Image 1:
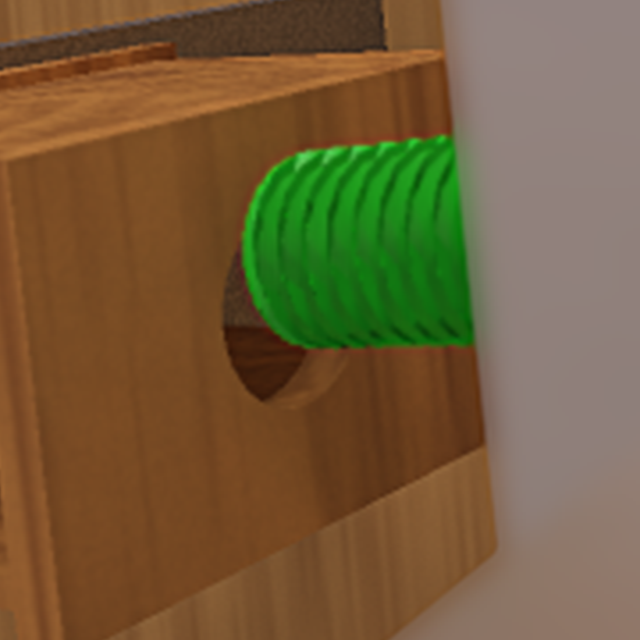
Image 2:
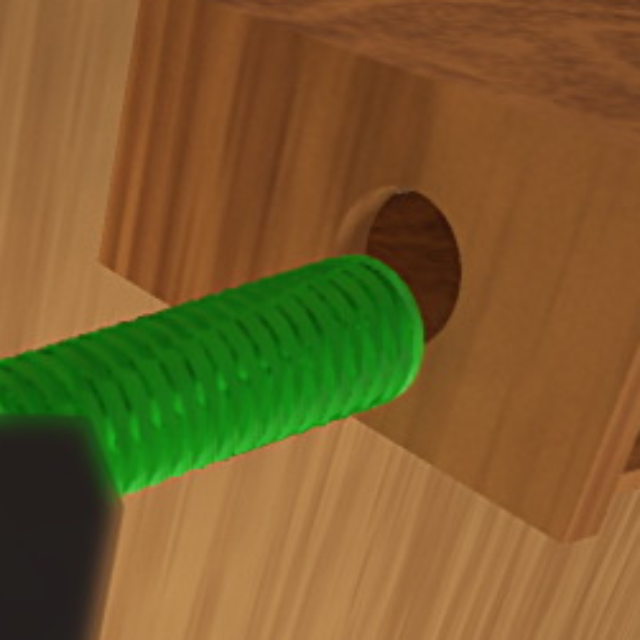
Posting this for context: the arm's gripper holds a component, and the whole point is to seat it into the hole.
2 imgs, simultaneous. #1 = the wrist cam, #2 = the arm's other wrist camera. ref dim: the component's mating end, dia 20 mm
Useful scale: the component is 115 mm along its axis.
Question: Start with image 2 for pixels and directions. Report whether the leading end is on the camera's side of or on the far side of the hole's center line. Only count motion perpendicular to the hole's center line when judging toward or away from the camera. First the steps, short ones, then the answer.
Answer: Image 2: leading end at (364, 328), hole at (393, 269)
Image 1: leading end at (311, 249), hole at (294, 304)
Let g be the gap along the axis, d the offset away from image 2's camera, and s the offset downward in image 2
s ≈ 6.5 mm
In image 2 it looks 4.3 mm out along the axis: 0.69 g + 0.72 d - 0.02 s = 4.3
In image 1 it looks -5.4 mm across the axis (down is positive): -0.73 d - 0.68 s = -5.4
Solving: g = 5.0 mm, d = 1.3 mm
=> far side
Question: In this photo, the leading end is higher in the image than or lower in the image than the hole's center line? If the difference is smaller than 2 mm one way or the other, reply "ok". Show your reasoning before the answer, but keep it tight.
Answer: Leading end at (364, 328), hole at (393, 269)
Gap along the axis ≈ 5.1 mm
Pushed straight in, it lands at (394, 322)
Its miss has a component of 51.7 px down in the image
Scale that way ≈ 7.9 px/mm
Offset = 51.7 / 7.9 = 6.5 mm
=> lower
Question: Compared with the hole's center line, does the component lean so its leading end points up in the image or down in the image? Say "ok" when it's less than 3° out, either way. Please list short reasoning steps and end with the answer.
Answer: Leading end at (364, 328)
30 mm back along its center line: (177, 390)
If it were straight, that would be at (173, 368)
The difference has a component of 22.2 px down in the image
At about 8.42 px/mm, that's 22.2 / 8.42 = 2.6 mm
Its rear end leans asin(2.6 / 30) = 5° that way, so its leading end points up in the image
=> up
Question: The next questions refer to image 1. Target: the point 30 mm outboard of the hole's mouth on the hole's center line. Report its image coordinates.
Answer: (537, 314)
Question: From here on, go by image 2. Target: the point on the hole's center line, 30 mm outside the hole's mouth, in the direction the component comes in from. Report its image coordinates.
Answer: (204, 306)
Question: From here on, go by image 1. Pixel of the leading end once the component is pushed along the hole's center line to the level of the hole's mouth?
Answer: (272, 248)
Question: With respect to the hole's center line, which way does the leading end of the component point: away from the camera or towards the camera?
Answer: away
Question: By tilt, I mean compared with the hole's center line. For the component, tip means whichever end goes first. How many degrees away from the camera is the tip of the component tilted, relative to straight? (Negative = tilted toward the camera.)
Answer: 4°
